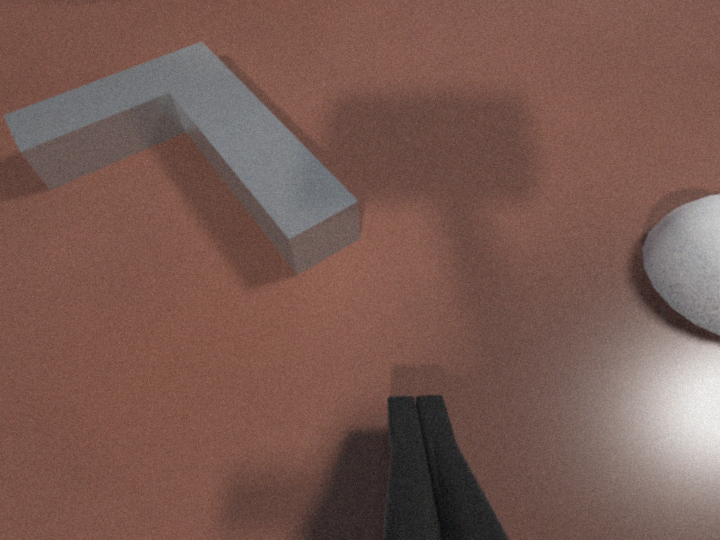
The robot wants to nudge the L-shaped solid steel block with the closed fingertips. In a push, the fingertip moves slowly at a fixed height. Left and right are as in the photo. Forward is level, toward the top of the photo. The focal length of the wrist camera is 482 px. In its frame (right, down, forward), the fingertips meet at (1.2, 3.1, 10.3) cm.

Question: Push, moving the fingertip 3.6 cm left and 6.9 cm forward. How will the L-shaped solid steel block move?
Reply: It slides, and turns counterclockwise by about 5° (seen from above).
